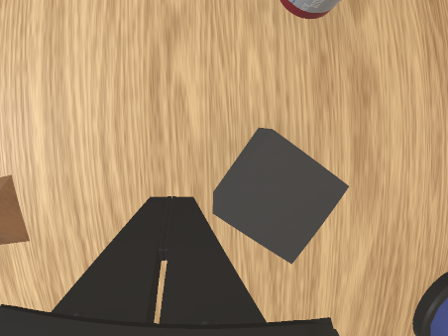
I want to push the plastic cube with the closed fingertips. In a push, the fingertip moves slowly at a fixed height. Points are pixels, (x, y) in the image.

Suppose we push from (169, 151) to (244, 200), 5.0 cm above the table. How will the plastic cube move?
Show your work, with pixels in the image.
In the image, it goes mostly right.
The center of mass is at (274, 190). Projected to the push's height, it's at (281, 197).
The push's line passes below the center of mass.
Pushing right, below the center of mass, turns it counterclockwise.
Answer: It slides, and turns counterclockwise by about 20° (seen from above).
